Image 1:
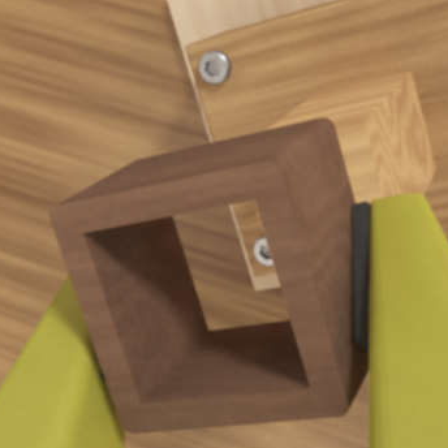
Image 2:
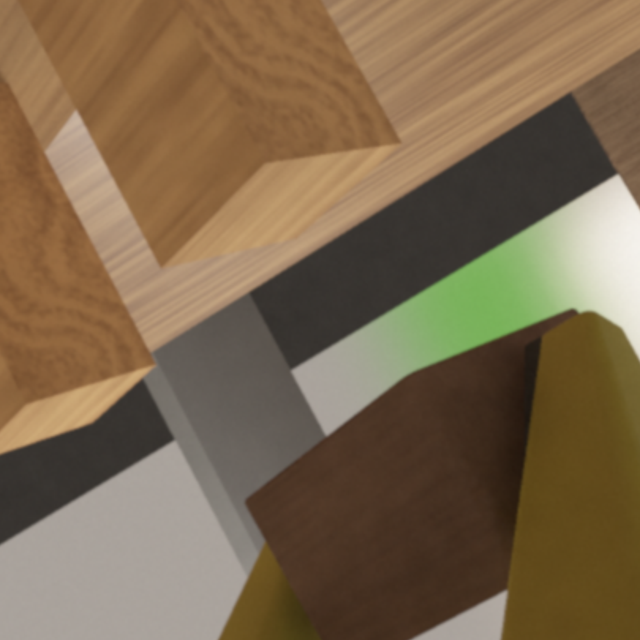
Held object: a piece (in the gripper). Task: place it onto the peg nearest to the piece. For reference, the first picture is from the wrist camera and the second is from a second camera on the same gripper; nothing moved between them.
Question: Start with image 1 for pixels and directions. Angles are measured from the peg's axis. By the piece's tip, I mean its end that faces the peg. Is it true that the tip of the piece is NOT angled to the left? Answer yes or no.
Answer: yes

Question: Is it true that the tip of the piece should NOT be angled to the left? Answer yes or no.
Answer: no

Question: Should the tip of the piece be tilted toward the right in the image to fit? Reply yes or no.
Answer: no

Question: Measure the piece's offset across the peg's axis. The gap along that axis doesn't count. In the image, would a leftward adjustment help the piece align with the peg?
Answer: No

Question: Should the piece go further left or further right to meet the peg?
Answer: right

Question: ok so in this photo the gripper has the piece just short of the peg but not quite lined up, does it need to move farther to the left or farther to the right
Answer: farther to the right

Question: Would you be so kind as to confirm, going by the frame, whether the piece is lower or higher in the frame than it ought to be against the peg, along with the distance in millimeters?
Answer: Higher, 1.0 mm
